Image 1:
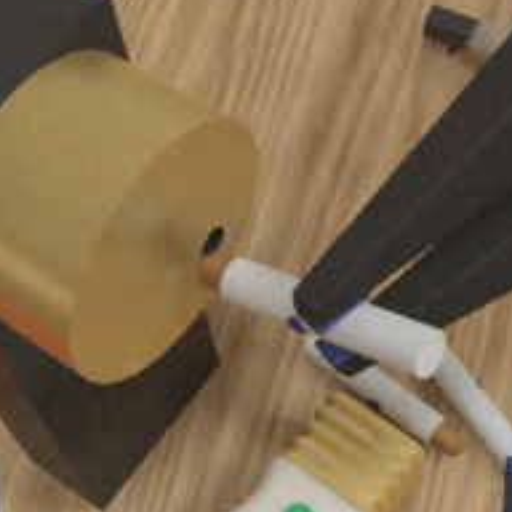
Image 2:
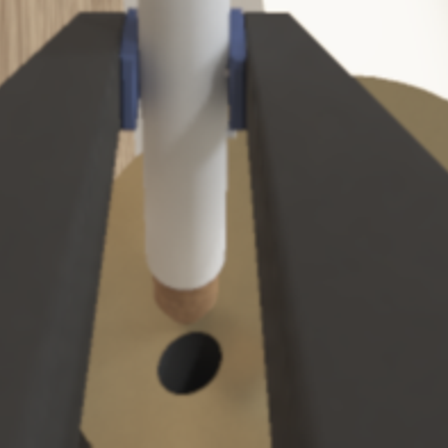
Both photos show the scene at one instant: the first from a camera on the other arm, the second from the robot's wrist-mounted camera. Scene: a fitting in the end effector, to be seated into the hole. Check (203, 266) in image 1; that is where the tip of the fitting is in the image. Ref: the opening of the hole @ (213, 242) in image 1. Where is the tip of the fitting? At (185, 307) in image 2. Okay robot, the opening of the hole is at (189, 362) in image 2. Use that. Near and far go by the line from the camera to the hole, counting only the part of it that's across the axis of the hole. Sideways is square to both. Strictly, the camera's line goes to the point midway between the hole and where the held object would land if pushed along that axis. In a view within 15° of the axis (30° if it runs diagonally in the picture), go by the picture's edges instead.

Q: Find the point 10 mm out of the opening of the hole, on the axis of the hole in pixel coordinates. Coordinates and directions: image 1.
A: (246, 262)

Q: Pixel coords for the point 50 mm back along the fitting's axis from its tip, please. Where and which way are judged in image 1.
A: (372, 332)

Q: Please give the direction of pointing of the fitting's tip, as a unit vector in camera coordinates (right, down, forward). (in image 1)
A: [-0.74, -0.27, 0.62]

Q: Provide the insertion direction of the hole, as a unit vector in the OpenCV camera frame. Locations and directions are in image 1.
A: [-0.80, -0.47, 0.37]

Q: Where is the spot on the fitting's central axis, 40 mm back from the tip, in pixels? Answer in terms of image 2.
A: (184, 75)

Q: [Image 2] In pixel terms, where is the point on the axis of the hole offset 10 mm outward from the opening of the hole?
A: (163, 312)

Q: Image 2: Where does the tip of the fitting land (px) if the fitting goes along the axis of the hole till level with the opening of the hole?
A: (191, 317)

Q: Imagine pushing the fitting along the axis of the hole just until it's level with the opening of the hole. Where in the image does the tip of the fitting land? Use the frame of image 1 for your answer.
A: (196, 262)

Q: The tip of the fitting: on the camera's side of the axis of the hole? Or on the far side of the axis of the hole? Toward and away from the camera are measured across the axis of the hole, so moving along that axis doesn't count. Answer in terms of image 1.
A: Camera's side

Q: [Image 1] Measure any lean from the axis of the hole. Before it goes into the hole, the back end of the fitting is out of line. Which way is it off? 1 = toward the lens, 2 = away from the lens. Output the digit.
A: 1

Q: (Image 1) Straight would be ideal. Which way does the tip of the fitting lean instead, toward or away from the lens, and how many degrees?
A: Away from the lens, 17°

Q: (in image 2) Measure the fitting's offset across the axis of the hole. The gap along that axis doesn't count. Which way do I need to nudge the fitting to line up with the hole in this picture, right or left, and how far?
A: Left, 3 mm
